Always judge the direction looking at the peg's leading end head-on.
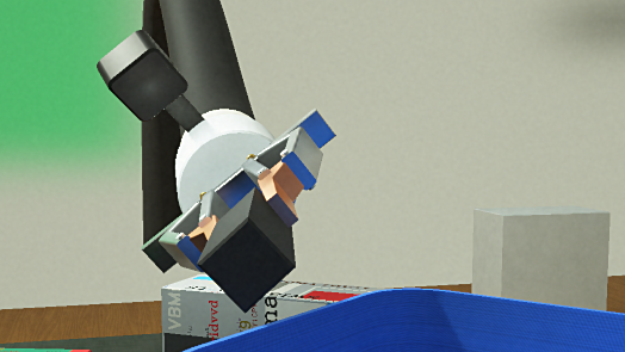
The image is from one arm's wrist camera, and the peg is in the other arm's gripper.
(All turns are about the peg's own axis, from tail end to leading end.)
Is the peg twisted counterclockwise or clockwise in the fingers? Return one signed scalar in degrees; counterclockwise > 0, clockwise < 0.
4
